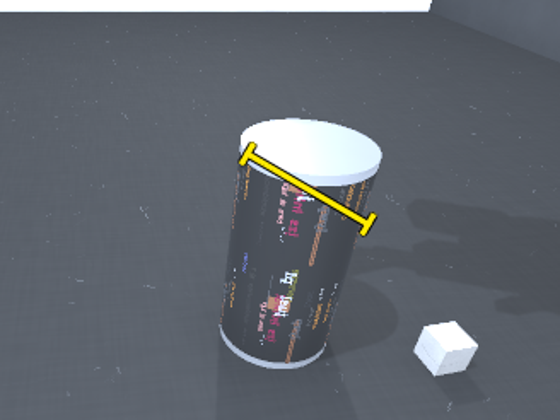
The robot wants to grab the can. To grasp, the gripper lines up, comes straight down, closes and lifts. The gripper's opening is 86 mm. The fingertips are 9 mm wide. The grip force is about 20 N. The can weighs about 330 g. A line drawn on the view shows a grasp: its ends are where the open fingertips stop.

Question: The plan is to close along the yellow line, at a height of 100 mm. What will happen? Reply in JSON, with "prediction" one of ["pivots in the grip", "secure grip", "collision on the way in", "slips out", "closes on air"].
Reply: {"prediction": "secure grip"}
